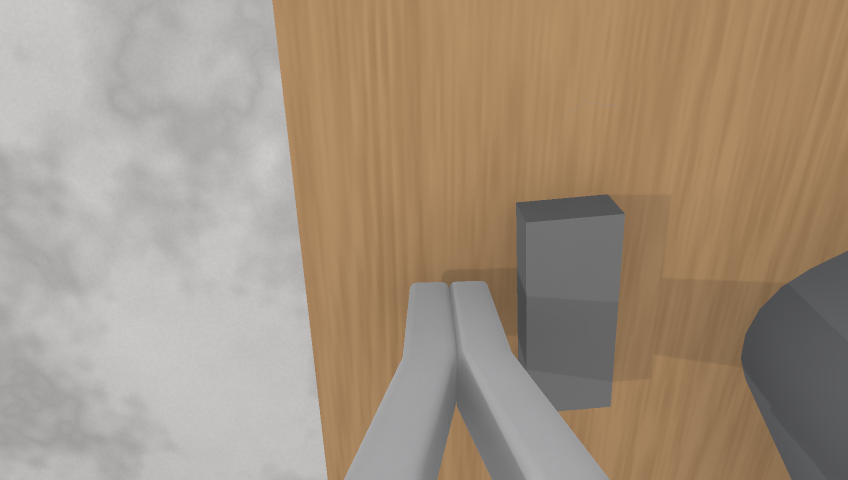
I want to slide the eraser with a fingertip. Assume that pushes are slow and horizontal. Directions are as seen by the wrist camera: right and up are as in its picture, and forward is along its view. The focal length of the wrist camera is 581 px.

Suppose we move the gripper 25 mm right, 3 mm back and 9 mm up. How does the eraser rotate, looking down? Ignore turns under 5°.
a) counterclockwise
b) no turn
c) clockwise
c

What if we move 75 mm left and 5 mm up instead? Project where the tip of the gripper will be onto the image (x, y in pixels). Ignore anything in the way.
(148, 291)

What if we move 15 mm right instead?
(508, 311)
